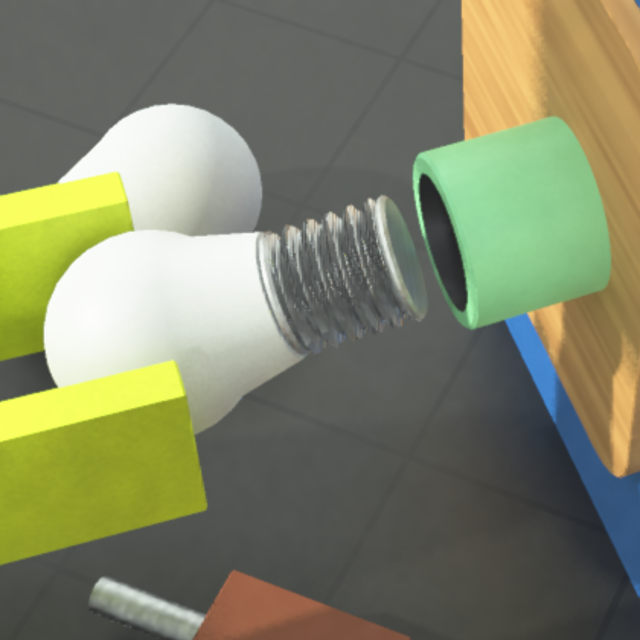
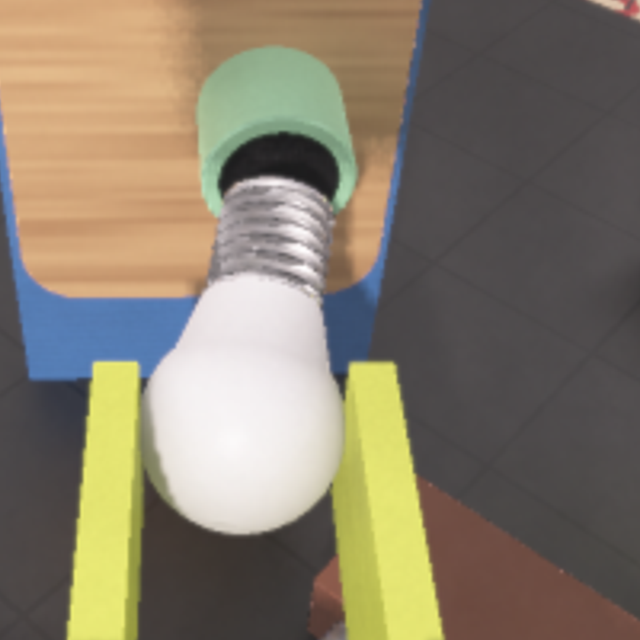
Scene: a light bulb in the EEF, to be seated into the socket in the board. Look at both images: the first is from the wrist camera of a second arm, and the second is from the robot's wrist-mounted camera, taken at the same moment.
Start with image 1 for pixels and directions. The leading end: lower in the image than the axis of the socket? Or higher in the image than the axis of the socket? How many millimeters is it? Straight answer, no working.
0.3 mm lower

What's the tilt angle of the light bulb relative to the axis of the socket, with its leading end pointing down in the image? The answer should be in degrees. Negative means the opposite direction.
-1

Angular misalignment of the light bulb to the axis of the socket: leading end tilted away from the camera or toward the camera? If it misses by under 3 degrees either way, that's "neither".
toward

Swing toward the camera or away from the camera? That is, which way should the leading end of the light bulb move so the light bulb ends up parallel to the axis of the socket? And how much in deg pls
21 degrees away

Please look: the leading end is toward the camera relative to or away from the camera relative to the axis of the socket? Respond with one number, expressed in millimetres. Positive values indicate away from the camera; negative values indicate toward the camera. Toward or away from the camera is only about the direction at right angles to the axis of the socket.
0.9
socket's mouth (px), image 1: (442, 243)
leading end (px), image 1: (406, 256)
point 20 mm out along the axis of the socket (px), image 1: (257, 296)
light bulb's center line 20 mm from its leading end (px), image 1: (229, 312)
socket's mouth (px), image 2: (279, 181)
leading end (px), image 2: (278, 208)
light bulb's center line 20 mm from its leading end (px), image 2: (253, 356)
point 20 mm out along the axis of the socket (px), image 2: (294, 297)
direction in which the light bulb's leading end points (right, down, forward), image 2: [0.16, -0.88, 0.46]
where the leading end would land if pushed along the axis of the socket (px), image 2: (275, 187)
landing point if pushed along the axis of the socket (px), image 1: (441, 246)

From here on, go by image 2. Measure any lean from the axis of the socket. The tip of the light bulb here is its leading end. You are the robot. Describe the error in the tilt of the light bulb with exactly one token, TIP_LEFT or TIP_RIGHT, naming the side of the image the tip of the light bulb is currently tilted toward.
TIP_RIGHT
